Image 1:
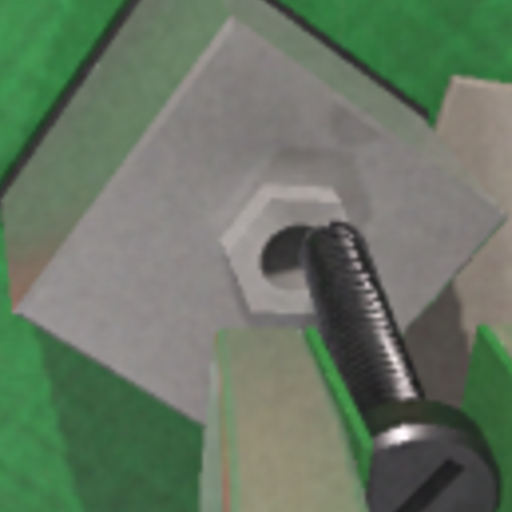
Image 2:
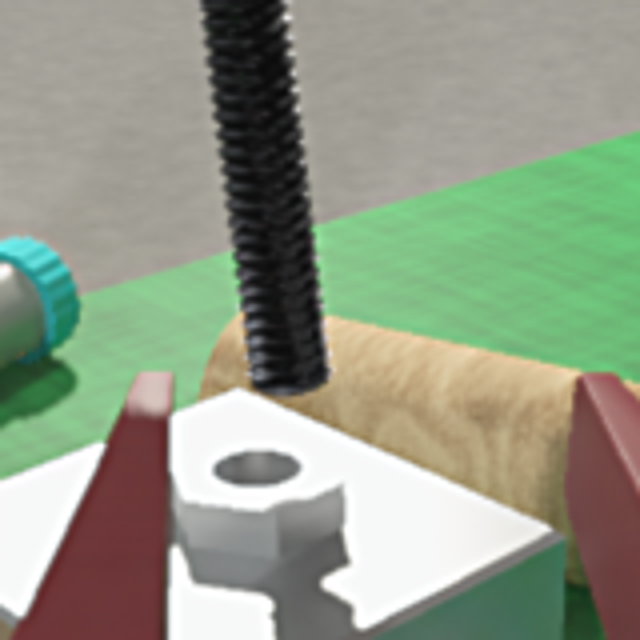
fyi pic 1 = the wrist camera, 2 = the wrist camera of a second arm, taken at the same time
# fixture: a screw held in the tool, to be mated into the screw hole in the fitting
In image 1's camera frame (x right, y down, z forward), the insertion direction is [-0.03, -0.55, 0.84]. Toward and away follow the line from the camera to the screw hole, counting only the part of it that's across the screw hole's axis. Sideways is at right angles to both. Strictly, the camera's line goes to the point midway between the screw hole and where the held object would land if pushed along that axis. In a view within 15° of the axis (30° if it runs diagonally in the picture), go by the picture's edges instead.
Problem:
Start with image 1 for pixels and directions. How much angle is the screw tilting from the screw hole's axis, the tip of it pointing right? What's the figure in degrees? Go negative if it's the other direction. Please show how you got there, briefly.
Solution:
Tip at (332, 250)
50 mm back along its center line: (408, 479)
If it were straight, that would be at (457, 467)
The difference has a component of 49.5 px left
At about 11.53 px/mm, that's 49.5 / 11.53 = 4.3 mm
Its tail end leans asin(4.3 / 50) = 5° that way, so its tip points right
Answer: +5
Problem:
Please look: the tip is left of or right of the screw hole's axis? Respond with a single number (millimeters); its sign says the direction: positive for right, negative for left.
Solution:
+4.2
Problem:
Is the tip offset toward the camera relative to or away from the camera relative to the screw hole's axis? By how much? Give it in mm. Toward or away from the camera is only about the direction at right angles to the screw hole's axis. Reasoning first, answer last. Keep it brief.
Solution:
Image 1: tip at (332, 250), screw hole at (295, 258)
Image 2: tip at (291, 380), screw hole at (257, 468)
Let g be the gap along the axis, d the offset away from image 1's camera, and s the offset to the right in image 1
s ≈ 4.2 mm
In image 1 it looks 1.3 mm out along the axis: 0.44 g + 0.9 d - 0.02 s = 1.3
In image 2 it looks 7.9 mm out along the axis: 0.89 g - 0.43 d + 0.13 s = 7.9
Solving: g = 7.3 mm, d = -2.0 mm
Answer: toward, 2.0 mm
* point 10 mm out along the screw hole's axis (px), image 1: (312, 291)
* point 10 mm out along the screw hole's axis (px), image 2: (253, 369)
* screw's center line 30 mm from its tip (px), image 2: (250, 63)
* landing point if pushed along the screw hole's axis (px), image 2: (293, 451)
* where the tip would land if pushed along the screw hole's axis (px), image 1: (318, 227)
